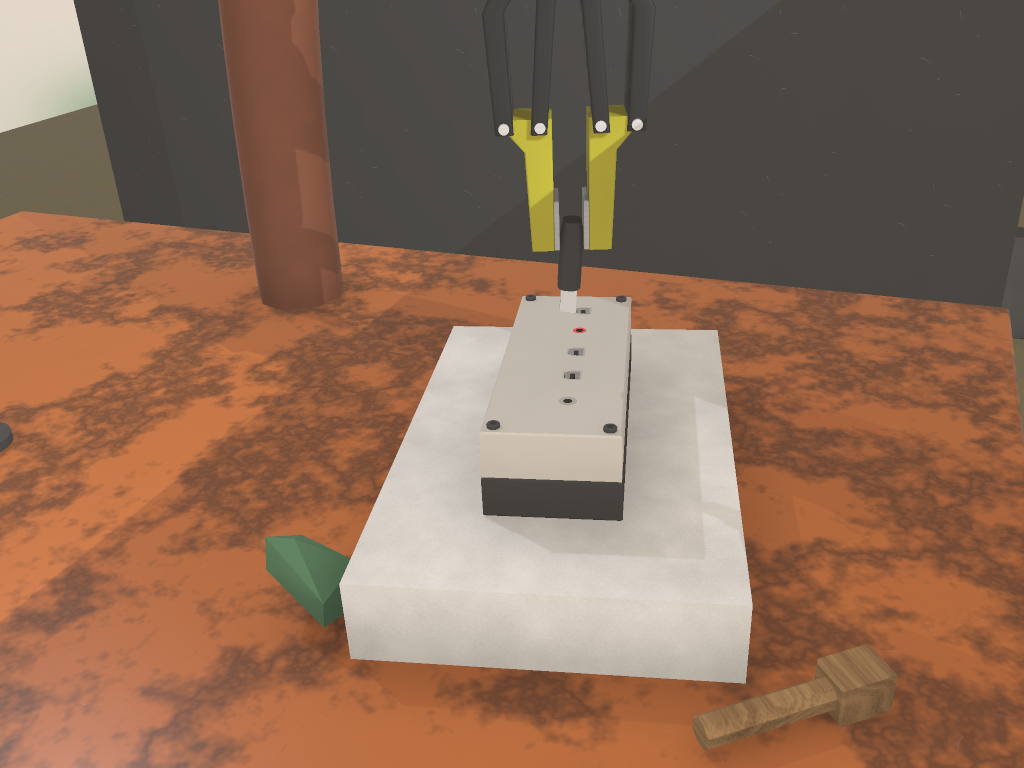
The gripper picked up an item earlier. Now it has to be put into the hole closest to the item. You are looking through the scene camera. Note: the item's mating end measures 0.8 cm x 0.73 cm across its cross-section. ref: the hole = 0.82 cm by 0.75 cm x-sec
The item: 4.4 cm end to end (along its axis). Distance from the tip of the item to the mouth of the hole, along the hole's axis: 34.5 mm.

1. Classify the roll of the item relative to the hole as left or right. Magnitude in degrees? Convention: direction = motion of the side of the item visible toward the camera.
Hard to tell from this view: somewhere between 9° left and 19° right. I'd look again from closer, or from another side.
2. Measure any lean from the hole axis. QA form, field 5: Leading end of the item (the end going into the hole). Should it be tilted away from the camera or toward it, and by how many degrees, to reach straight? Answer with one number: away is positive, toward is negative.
-3°
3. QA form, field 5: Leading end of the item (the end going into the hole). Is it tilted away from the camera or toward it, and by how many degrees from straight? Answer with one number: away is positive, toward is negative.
3°
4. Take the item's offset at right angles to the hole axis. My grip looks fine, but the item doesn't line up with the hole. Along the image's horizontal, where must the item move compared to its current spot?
To the right of it.
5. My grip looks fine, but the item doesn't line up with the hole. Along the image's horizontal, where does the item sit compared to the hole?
To the left of it.
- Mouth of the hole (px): (572, 375)
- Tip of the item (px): (567, 309)
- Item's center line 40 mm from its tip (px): (572, 228)
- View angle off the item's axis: 63°
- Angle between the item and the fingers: 5°
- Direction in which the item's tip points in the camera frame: [-0.02, 0.86, 0.52]
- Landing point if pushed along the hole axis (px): (568, 375)
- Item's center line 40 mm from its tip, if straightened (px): (566, 227)
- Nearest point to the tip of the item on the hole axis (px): (571, 309)
